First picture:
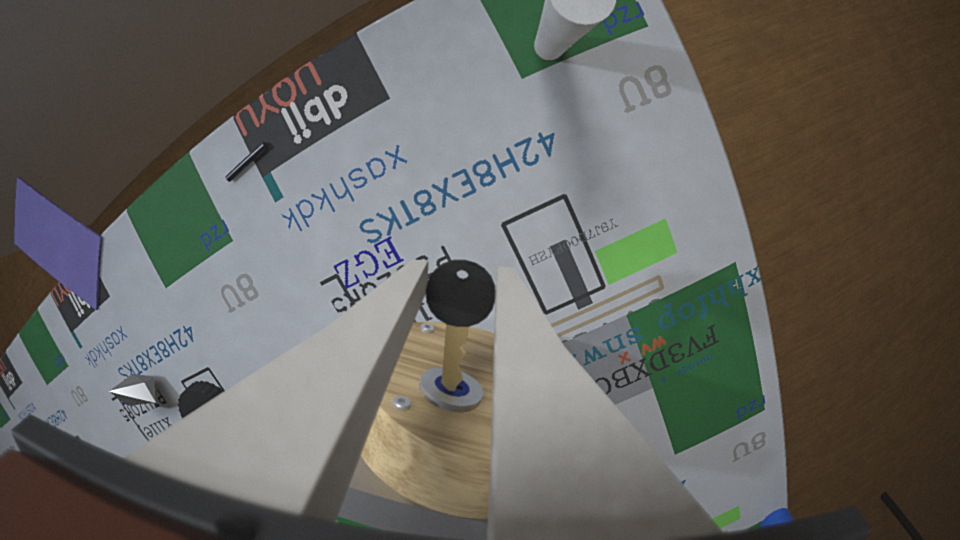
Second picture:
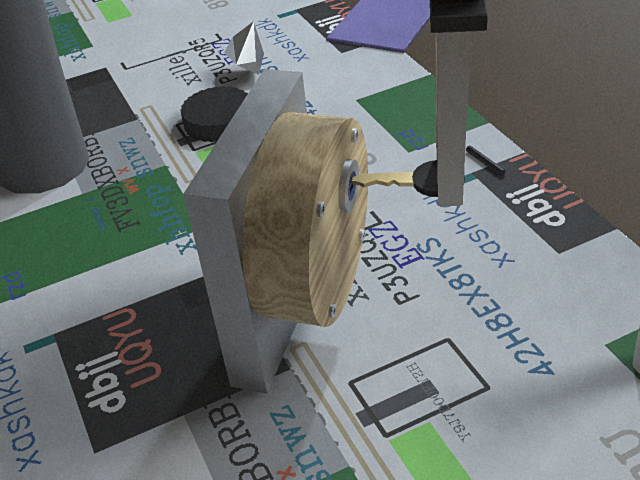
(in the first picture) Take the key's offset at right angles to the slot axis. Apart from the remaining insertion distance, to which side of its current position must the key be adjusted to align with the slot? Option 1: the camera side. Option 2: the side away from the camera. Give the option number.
2

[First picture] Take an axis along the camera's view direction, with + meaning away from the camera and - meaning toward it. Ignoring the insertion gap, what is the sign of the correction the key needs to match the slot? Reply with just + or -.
+

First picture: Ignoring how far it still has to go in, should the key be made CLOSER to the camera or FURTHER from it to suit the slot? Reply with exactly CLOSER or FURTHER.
FURTHER

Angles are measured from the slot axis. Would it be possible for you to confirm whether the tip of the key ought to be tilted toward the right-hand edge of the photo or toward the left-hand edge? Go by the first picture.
It ought to be tilted toward the left-hand edge.

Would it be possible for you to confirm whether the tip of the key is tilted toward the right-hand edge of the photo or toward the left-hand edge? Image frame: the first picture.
It is tilted toward the right-hand edge.

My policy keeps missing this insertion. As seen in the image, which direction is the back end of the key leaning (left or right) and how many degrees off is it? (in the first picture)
Left, 10 degrees

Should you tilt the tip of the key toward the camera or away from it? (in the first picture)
toward

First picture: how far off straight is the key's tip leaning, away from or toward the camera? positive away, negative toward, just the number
+3°
